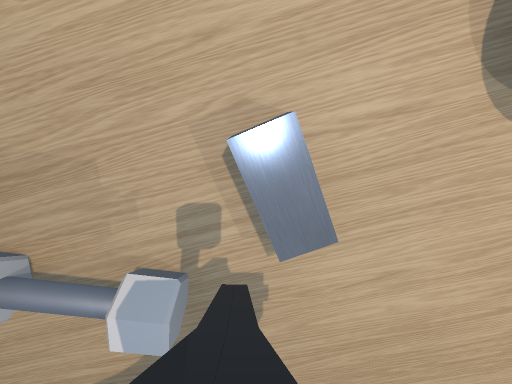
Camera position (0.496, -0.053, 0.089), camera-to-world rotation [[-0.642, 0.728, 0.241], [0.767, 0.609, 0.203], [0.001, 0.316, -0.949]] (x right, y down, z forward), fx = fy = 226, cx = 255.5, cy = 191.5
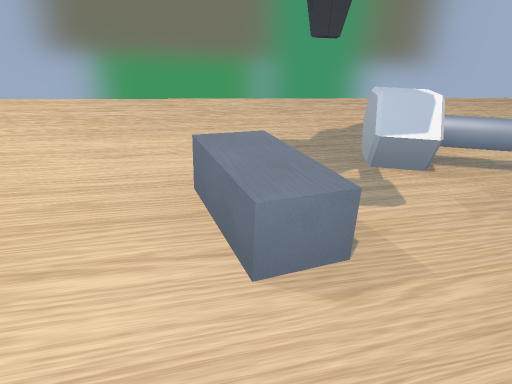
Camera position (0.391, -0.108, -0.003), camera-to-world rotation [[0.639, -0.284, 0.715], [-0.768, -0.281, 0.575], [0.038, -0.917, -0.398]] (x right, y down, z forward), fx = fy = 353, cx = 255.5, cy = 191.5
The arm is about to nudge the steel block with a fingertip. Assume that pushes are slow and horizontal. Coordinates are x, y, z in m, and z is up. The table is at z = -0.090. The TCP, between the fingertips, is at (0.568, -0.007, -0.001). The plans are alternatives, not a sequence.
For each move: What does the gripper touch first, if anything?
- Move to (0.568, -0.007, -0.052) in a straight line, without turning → Nothing
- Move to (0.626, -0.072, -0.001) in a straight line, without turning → Nothing
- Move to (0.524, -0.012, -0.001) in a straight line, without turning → Nothing
